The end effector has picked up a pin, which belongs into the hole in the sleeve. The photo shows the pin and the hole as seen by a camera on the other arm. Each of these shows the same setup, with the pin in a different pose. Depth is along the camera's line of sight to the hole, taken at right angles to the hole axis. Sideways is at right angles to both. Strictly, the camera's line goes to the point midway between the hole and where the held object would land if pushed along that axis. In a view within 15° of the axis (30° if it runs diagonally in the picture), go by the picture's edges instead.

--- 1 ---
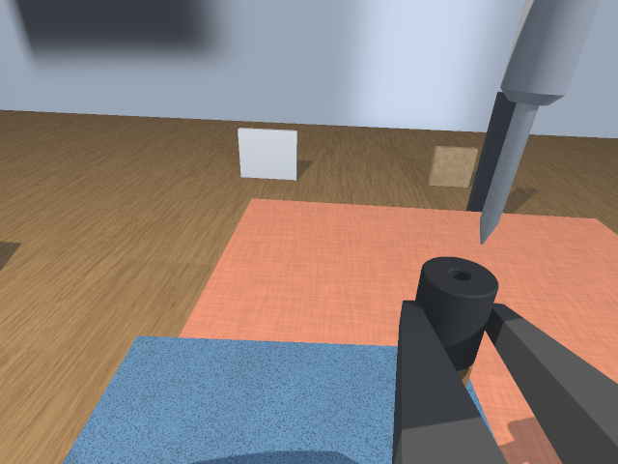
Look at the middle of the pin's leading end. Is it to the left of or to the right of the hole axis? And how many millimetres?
Right, 2.7 mm
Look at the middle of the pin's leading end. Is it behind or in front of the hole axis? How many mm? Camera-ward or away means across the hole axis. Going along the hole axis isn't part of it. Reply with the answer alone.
Behind, 1.6 mm
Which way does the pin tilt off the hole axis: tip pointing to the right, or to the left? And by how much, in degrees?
Left, 2°
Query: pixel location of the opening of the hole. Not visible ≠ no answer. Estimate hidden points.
(459, 274)
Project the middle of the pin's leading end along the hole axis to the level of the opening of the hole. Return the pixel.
(473, 274)
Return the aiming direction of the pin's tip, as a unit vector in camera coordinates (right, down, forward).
[-0.07, 0.89, 0.46]
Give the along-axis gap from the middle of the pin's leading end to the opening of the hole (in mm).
7.8 mm

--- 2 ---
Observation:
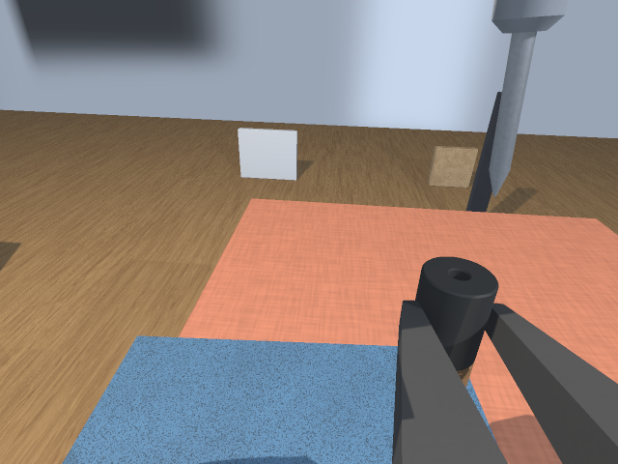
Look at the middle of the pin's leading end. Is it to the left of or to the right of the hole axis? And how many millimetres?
Right, 2.6 mm
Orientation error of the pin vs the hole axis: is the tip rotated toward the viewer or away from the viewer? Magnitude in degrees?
Away, 3°
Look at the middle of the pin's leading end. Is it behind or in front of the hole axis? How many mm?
Behind, 1.4 mm
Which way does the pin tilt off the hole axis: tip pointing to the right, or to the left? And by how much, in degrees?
Right, 5°
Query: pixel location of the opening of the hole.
(459, 274)
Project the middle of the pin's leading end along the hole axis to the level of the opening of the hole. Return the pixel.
(472, 274)
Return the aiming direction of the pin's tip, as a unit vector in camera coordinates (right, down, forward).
[0.07, 0.88, 0.46]
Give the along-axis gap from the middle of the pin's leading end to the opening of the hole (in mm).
18.9 mm

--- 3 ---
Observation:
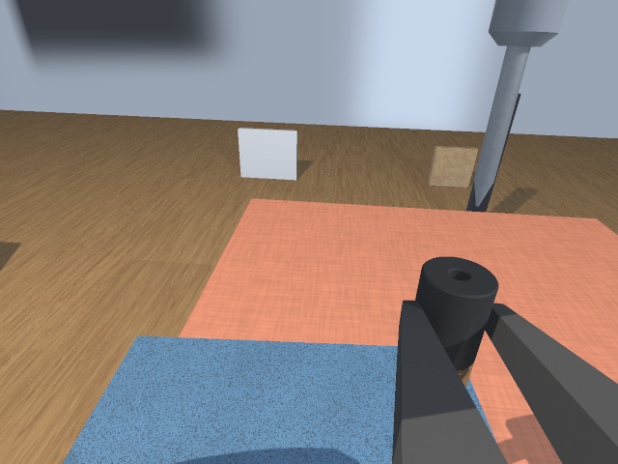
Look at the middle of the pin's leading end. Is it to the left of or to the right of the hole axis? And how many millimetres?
0.0 mm
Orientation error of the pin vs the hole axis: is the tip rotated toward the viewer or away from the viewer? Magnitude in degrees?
0°
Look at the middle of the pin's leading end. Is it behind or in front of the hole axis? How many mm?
0.0 mm
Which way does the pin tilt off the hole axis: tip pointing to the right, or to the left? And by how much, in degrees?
0°
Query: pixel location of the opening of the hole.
(459, 274)
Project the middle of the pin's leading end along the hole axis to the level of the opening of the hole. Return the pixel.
(459, 274)
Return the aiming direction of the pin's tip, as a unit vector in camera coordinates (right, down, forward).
[-0.03, 0.89, 0.46]
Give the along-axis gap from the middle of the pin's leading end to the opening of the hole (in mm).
16.6 mm

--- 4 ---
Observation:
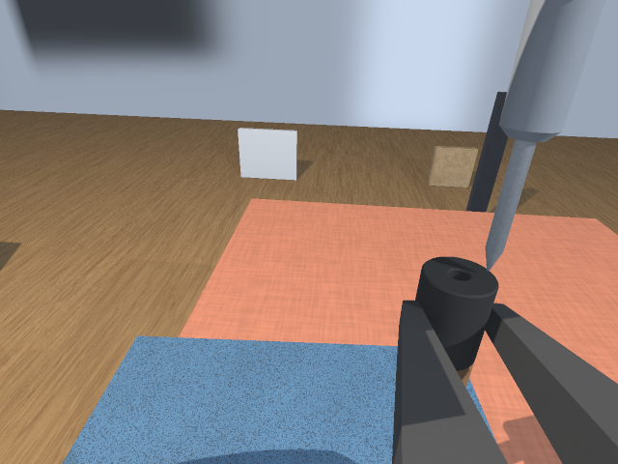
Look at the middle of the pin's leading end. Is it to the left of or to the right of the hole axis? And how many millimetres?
Right, 5.4 mm
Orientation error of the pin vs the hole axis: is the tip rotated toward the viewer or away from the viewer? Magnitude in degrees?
Toward, 1°
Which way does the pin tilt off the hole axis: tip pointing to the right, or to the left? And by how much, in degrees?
0°
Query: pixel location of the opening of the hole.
(459, 274)
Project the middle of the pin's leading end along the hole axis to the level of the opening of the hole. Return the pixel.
(486, 276)
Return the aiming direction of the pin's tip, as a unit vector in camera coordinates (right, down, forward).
[-0.03, 0.90, 0.44]
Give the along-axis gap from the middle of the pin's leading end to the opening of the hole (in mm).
1.5 mm
